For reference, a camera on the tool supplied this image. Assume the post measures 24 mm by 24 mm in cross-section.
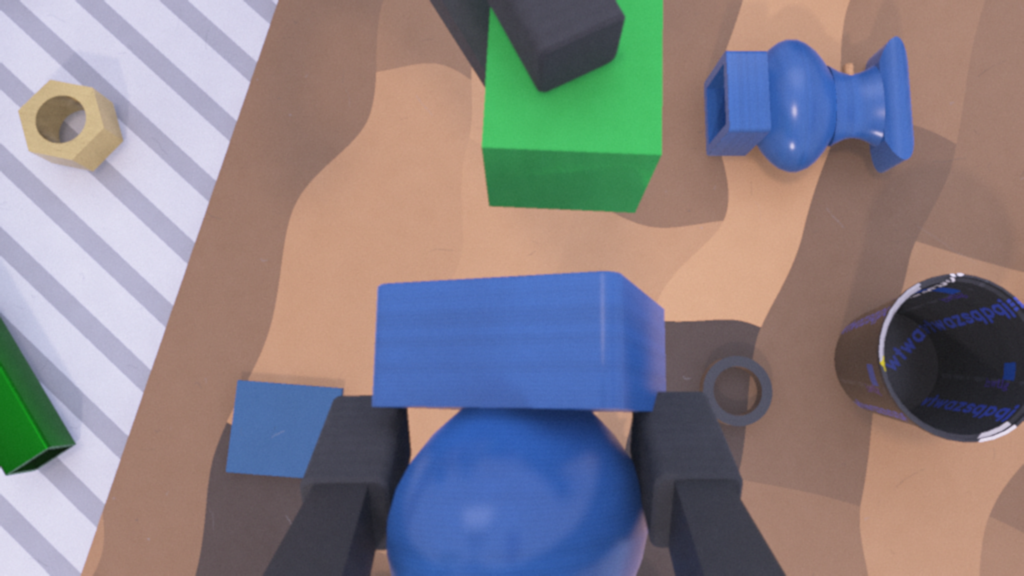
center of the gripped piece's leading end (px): [531, 297]
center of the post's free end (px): [566, 183]
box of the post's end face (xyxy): [481, 147, 661, 213]
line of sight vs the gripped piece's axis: 81°
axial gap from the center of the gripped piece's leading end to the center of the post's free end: 17 mm
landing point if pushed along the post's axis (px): [536, 192]
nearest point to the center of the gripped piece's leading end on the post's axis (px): [562, 292]

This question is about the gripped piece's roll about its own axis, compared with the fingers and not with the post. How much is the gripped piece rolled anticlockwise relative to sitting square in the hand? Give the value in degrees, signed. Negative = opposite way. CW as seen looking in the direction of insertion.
20

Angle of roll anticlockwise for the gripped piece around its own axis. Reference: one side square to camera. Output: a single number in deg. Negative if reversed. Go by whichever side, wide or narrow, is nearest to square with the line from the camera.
20

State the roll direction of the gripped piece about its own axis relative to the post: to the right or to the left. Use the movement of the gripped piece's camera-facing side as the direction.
left

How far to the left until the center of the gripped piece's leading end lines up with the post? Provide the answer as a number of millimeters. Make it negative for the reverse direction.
-4

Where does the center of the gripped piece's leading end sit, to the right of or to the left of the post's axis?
left

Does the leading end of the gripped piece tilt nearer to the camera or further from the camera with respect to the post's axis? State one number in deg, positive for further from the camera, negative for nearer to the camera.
-3

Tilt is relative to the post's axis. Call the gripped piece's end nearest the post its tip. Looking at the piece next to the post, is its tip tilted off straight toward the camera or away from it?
Its tip is tilted off toward the camera.

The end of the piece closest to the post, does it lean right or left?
It leans left.

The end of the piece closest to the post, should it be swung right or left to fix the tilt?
It should be swung right.

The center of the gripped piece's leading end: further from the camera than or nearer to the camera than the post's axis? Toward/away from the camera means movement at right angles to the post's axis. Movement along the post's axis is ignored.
further

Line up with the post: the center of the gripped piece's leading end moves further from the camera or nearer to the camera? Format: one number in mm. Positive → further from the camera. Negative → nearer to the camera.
-4
